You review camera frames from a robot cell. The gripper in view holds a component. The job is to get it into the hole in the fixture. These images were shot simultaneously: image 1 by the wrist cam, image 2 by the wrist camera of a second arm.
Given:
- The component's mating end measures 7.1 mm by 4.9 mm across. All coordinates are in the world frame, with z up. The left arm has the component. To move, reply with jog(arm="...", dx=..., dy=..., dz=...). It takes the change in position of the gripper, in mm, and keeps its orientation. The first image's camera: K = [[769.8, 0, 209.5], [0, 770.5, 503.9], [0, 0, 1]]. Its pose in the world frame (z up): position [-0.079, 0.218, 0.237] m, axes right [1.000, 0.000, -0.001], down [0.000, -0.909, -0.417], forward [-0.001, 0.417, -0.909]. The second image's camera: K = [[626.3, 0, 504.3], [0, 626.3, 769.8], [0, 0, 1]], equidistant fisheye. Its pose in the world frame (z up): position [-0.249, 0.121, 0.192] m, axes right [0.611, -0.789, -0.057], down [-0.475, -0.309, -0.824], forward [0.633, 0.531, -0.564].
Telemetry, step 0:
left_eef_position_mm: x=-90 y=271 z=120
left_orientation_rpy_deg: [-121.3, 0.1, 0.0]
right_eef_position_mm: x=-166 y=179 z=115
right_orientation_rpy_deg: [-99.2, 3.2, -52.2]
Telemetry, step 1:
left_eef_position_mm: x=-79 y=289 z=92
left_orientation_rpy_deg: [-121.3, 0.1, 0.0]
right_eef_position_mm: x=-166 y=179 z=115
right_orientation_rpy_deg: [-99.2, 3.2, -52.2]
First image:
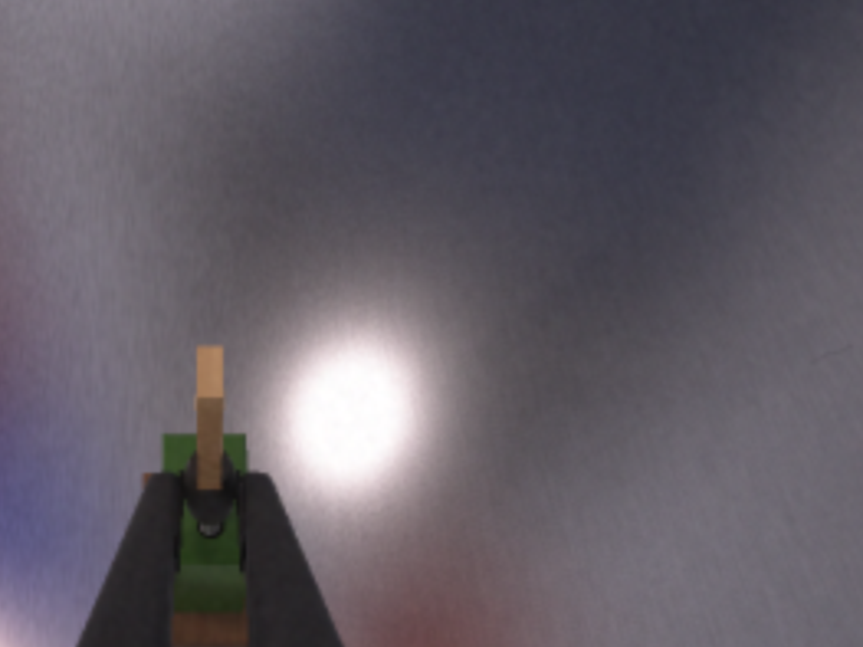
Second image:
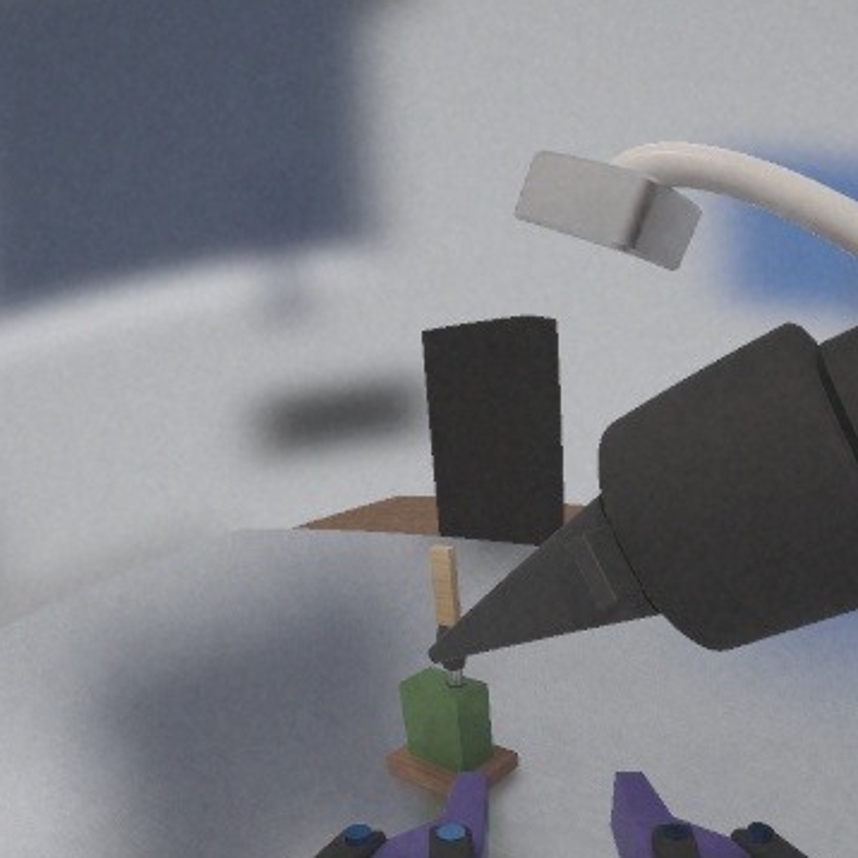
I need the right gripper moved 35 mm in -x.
jog(arm="right", dx=-35, dy=0, dz=0)
